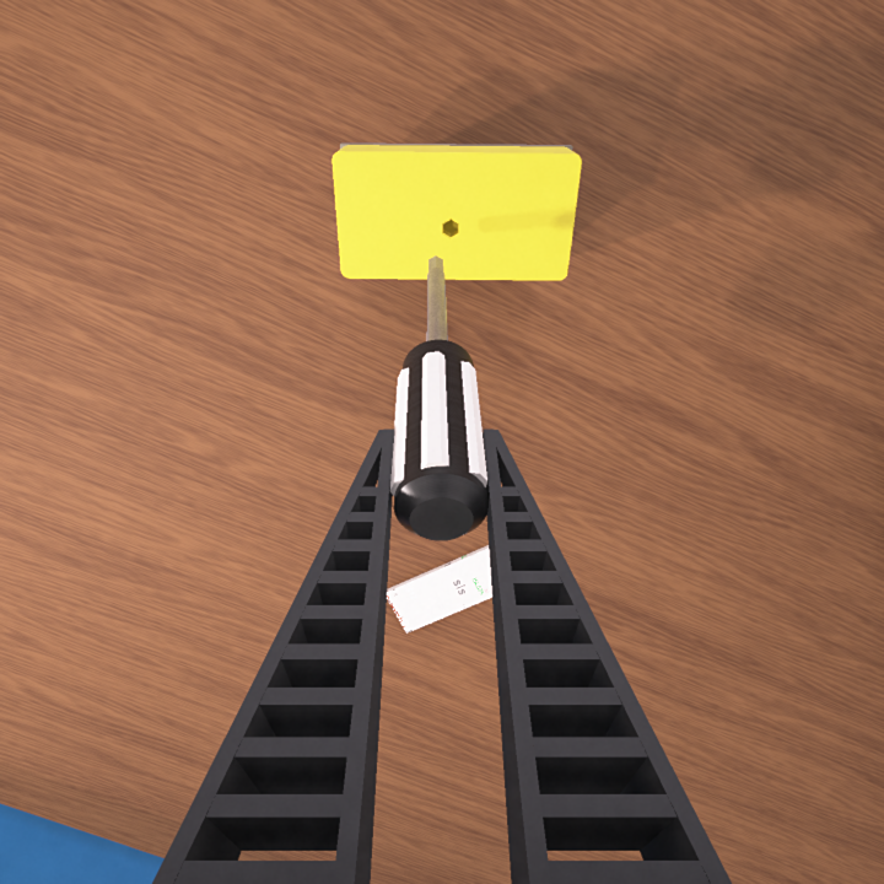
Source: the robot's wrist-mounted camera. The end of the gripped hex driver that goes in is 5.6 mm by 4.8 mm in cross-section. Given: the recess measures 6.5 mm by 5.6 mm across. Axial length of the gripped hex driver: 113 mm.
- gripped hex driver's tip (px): [435, 263]
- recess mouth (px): [451, 228]
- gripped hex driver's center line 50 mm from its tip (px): [437, 341]
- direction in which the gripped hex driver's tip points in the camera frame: [-0.01, -0.65, 0.76]
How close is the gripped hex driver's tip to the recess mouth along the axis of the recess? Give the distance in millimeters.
Can't tell exactly from nearly end-on: probably 24 to 48 mm. A side view would settle it.
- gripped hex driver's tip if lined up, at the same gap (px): [451, 249]
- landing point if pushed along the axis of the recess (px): [436, 241]
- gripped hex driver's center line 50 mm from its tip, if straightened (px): [433, 317]
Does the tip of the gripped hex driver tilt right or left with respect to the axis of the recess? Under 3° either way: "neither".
neither
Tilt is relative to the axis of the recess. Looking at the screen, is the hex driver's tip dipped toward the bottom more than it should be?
No
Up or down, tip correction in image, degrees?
Down 7.8°
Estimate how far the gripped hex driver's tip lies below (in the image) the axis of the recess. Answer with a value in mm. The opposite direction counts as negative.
4
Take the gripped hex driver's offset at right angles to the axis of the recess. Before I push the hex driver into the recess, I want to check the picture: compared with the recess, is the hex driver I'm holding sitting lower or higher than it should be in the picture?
lower
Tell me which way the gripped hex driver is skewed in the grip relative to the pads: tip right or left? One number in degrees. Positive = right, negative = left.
-0.5
